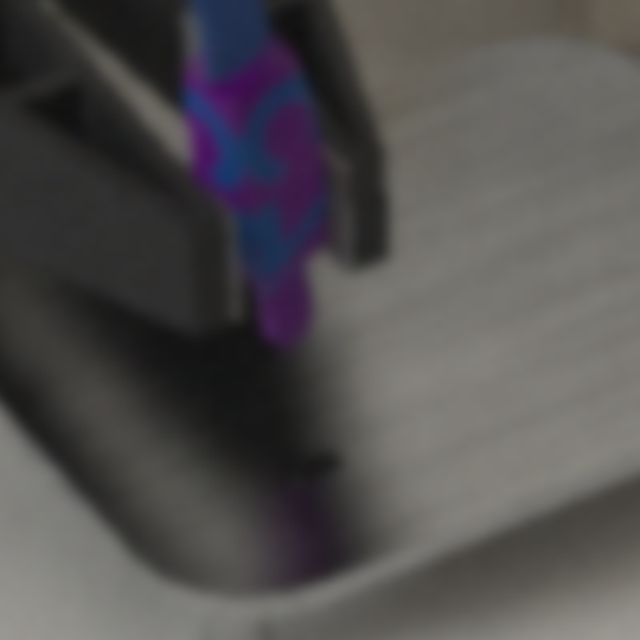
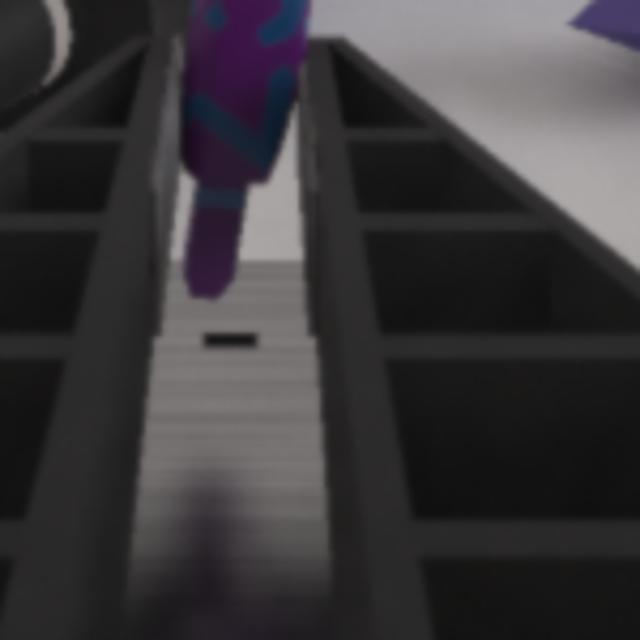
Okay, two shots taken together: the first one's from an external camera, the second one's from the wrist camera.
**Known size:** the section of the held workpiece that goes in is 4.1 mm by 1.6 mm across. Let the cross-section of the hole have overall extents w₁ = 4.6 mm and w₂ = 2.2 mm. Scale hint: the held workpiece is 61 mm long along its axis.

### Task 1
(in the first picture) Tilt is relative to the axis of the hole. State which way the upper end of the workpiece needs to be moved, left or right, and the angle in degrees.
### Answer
Right, 5 degrees
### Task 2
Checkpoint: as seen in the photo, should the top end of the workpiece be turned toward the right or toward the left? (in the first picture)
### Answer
right
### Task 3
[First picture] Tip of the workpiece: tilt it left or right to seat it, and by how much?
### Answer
Left by 5°
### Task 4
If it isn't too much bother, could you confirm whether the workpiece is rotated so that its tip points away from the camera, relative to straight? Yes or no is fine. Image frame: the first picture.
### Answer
Yes
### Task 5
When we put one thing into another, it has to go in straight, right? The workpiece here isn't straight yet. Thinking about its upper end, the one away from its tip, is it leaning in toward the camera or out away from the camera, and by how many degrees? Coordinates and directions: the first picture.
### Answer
In toward the camera, 10 degrees.
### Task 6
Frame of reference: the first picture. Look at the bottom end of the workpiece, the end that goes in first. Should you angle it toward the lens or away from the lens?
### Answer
toward
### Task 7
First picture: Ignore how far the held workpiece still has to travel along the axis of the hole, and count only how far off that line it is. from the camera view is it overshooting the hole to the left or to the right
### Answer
to the left
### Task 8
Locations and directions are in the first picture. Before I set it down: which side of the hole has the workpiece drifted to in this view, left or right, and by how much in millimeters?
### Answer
Left, 1.1 millimeters
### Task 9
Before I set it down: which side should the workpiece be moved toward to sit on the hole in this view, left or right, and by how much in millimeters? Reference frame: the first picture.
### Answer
Right, 1.1 millimeters
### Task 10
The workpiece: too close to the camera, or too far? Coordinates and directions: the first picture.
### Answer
Too far
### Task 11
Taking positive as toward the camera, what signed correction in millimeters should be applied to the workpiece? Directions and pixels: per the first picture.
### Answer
+6.2 mm
